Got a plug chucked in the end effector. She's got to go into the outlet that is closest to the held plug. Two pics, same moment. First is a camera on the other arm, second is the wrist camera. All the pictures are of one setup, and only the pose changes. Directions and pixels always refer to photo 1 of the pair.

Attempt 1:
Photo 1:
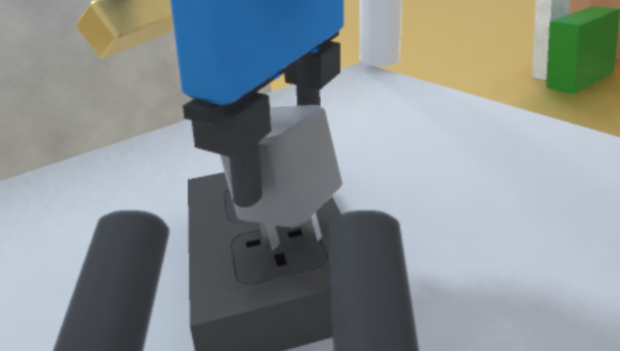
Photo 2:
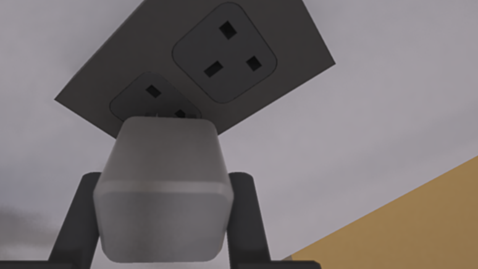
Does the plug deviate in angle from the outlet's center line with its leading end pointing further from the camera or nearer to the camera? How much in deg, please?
8° nearer
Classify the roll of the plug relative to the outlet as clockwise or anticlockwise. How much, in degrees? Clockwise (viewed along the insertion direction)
44° anticlockwise
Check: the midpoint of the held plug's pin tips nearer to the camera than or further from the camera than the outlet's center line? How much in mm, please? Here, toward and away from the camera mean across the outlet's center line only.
1.0 mm further
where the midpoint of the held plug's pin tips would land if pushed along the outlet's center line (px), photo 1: [301, 244]

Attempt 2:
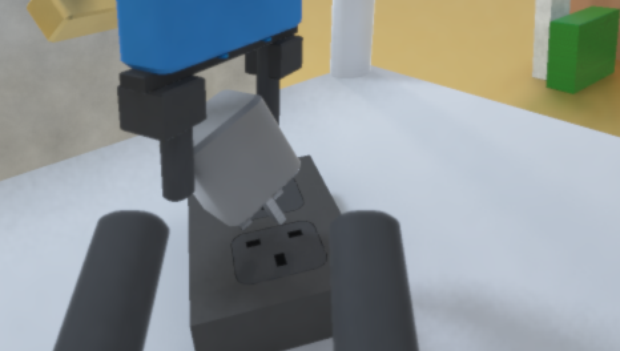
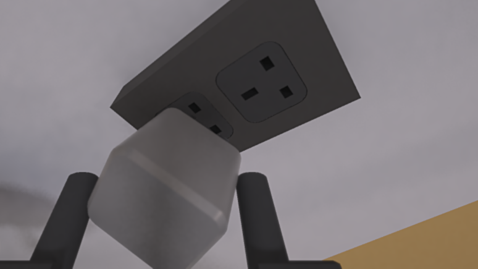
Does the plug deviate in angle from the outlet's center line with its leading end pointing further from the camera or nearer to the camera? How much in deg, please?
1° further
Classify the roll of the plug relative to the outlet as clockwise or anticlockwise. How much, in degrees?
24° anticlockwise
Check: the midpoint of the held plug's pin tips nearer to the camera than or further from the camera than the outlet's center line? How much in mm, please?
5.3 mm further
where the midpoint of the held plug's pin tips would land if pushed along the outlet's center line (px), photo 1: [275, 243]

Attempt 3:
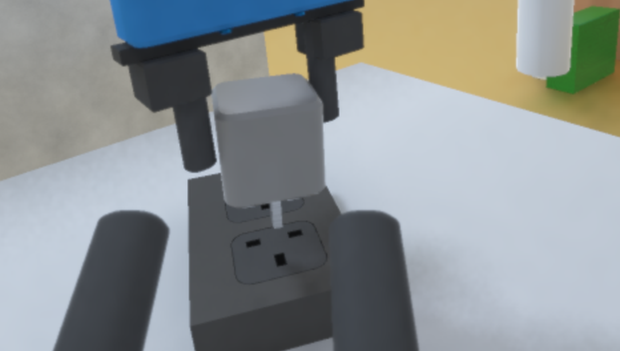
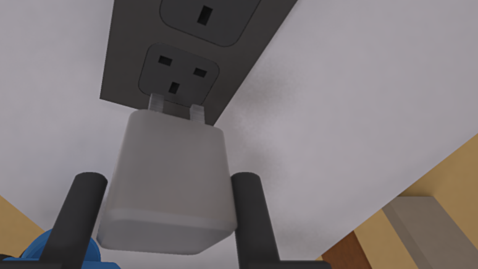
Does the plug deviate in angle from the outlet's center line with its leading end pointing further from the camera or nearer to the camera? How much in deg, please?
2° further
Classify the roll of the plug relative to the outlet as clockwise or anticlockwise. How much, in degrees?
0°
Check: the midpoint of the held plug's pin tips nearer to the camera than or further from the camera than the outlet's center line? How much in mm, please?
5.9 mm nearer
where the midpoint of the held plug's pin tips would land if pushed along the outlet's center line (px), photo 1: [279, 257]

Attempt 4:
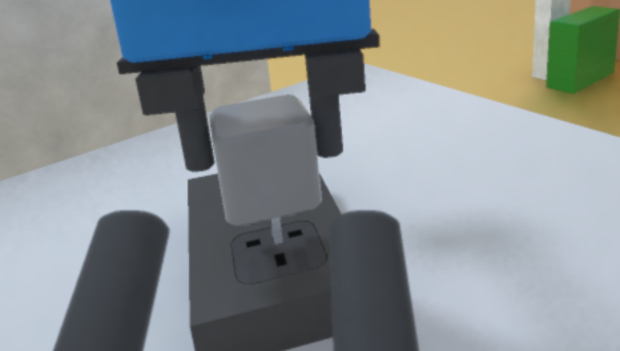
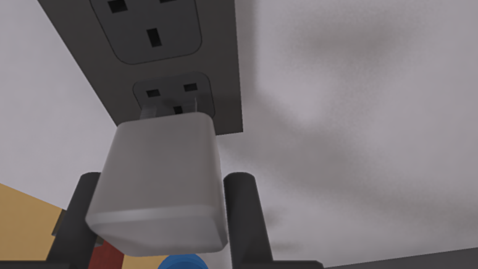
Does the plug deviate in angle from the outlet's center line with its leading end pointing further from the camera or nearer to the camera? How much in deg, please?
0°
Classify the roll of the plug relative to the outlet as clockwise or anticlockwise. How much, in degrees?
0°
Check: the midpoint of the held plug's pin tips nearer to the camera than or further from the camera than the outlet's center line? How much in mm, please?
0.2 mm further
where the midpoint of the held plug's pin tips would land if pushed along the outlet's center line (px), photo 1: [277, 249]

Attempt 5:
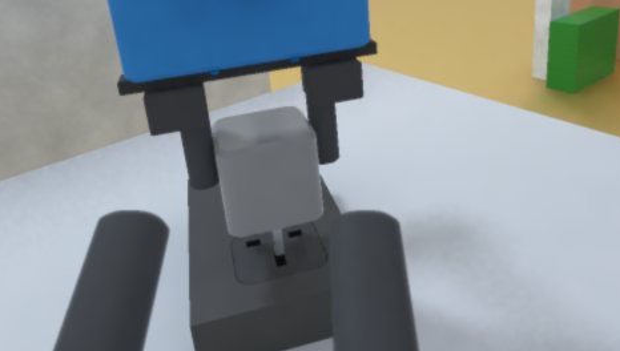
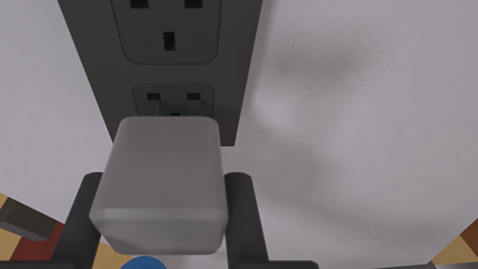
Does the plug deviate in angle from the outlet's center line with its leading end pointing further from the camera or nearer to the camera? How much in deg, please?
0°
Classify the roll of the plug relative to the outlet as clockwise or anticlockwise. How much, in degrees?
0°
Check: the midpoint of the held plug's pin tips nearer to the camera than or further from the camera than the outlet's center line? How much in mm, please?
0.0 mm
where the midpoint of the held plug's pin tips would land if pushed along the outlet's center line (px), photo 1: [277, 249]
